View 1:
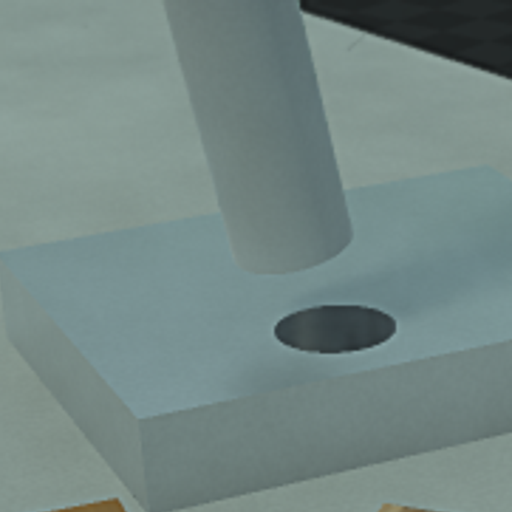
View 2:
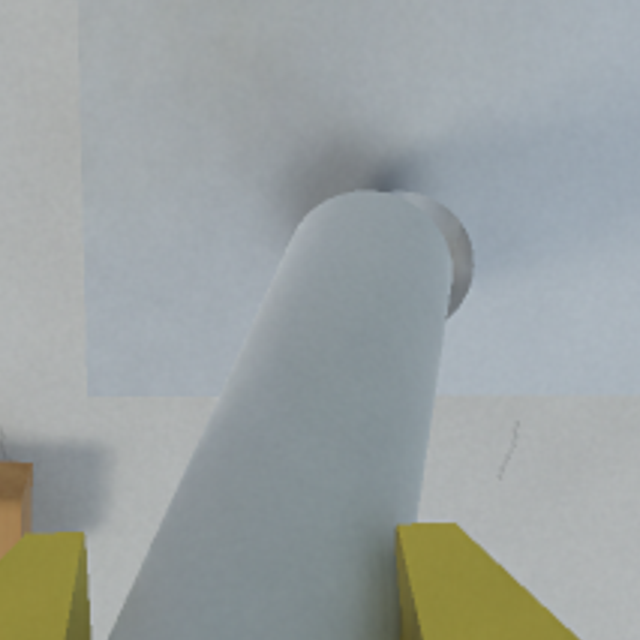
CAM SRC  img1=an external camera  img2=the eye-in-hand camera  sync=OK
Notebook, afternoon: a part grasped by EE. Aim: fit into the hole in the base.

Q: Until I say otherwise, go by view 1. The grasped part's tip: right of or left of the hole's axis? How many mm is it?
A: left, 5 mm

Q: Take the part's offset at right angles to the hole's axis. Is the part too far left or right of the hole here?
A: left

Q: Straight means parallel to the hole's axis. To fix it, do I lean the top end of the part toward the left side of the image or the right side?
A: Right side

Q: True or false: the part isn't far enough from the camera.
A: False

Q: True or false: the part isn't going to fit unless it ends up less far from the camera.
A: True

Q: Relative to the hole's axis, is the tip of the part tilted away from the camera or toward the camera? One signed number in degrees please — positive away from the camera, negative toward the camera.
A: 5

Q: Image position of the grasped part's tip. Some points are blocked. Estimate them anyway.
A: (292, 244)

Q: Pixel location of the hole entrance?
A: (335, 328)

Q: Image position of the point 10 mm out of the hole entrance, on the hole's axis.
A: (331, 259)

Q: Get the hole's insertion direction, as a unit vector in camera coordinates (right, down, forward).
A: [0.01, 0.85, 0.53]

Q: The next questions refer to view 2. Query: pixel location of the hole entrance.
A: (395, 266)

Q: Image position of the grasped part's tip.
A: (368, 270)

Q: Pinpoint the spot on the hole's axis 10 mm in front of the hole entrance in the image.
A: (406, 297)

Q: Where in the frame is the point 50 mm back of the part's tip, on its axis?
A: (298, 506)

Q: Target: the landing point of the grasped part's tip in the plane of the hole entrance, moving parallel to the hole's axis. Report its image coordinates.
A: (358, 235)

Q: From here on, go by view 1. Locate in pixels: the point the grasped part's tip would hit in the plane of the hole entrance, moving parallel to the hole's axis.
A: (298, 325)

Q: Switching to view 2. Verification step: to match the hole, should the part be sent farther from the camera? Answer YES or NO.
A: YES
